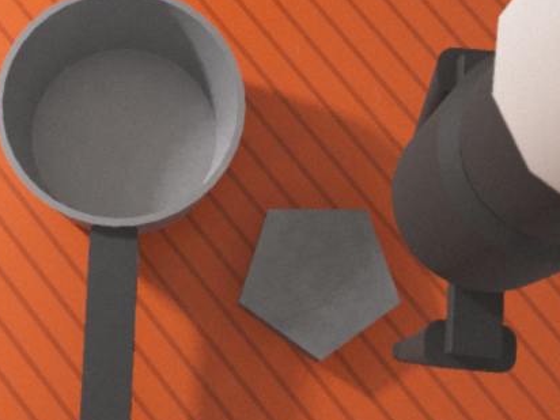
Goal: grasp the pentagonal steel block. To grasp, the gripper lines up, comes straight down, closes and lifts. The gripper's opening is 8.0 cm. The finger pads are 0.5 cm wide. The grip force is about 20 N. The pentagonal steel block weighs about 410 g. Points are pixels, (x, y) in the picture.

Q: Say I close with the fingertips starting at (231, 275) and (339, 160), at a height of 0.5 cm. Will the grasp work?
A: No.
